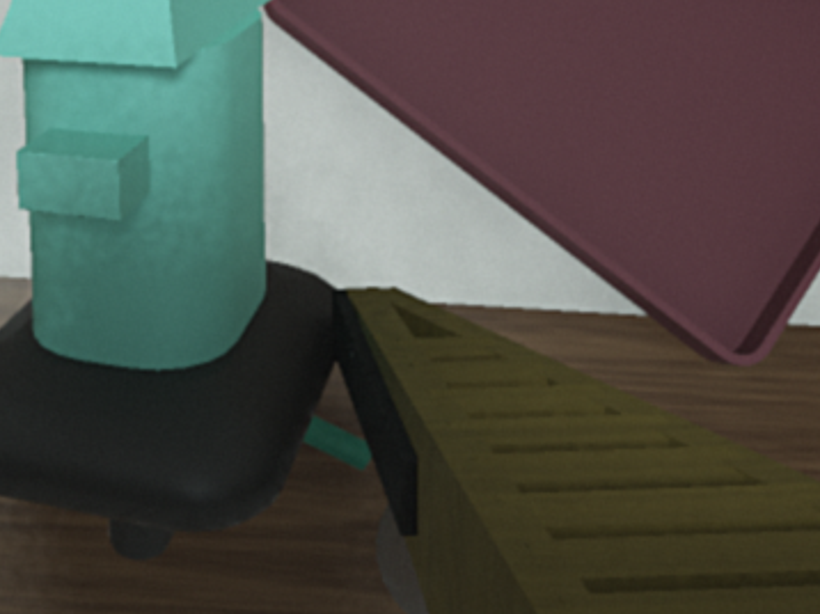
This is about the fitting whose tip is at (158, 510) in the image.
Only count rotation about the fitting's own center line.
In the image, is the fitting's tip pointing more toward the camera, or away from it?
Away
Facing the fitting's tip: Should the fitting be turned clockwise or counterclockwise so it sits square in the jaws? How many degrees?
Clockwise, 21 deg
